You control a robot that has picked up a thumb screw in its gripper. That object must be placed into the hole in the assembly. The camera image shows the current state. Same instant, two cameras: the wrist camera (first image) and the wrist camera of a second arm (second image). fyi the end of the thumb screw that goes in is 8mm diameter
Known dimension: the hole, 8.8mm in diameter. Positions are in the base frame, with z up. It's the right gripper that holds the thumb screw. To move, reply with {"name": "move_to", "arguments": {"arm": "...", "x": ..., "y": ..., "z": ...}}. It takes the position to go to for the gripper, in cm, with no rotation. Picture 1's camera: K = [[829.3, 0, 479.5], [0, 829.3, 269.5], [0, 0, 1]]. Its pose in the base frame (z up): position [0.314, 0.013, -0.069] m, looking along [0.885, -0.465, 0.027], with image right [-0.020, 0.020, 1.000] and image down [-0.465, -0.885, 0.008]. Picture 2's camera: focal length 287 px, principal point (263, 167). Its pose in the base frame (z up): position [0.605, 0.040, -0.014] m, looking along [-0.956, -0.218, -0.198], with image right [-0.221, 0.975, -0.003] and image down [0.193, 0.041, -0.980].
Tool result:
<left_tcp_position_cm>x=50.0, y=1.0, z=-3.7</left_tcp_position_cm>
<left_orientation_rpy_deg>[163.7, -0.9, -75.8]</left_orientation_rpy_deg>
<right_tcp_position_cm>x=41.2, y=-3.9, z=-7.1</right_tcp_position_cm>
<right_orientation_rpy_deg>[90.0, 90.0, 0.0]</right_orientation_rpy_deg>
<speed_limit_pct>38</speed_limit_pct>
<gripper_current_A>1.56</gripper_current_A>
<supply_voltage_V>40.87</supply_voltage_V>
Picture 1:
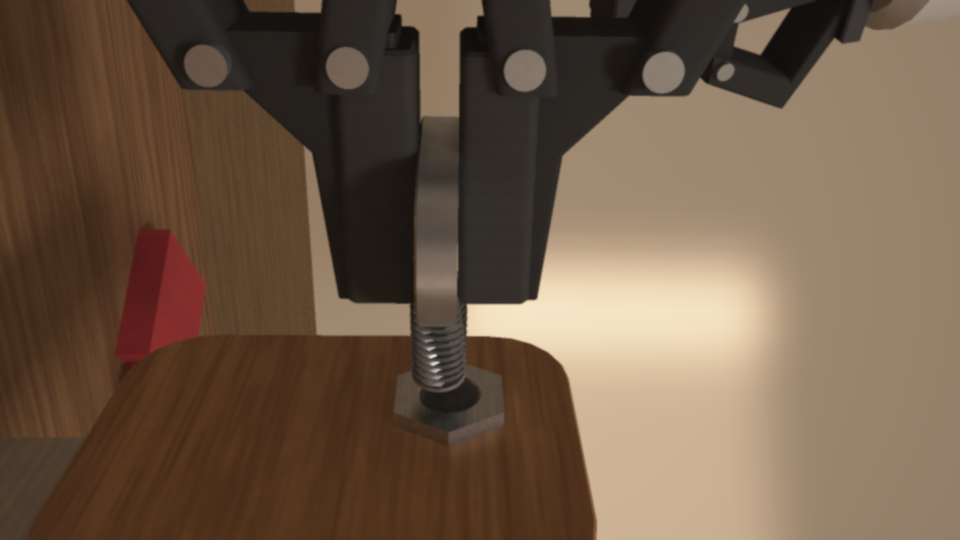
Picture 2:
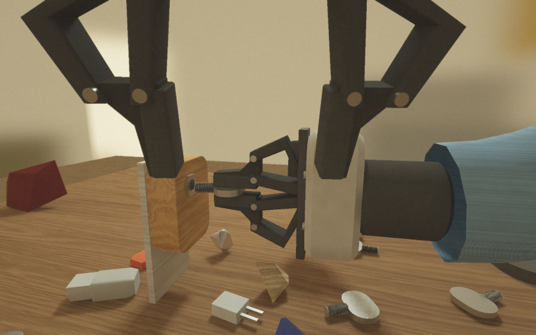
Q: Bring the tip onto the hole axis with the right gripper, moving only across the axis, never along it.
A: {"name": "move_to", "arguments": {"arm": "right", "x": 41.2, "y": -3.9, "z": -6.9}}
